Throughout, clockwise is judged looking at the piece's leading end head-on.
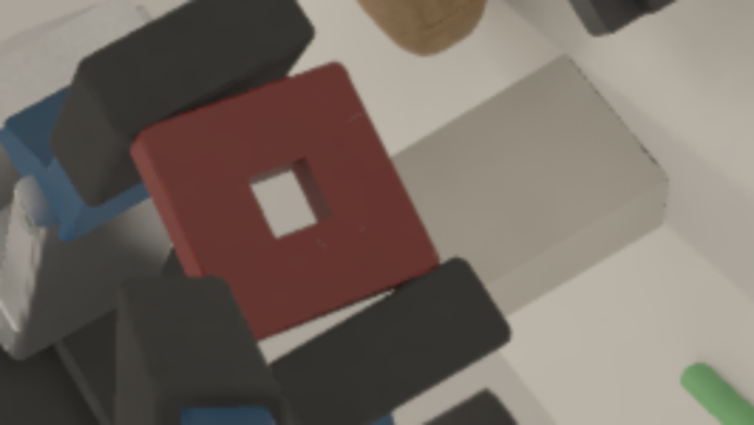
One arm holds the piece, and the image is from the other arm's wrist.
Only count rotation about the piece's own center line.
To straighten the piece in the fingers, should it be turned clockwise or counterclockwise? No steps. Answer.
Counterclockwise
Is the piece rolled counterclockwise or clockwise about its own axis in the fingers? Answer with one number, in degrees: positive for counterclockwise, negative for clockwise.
-7.7
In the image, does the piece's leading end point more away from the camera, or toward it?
Toward
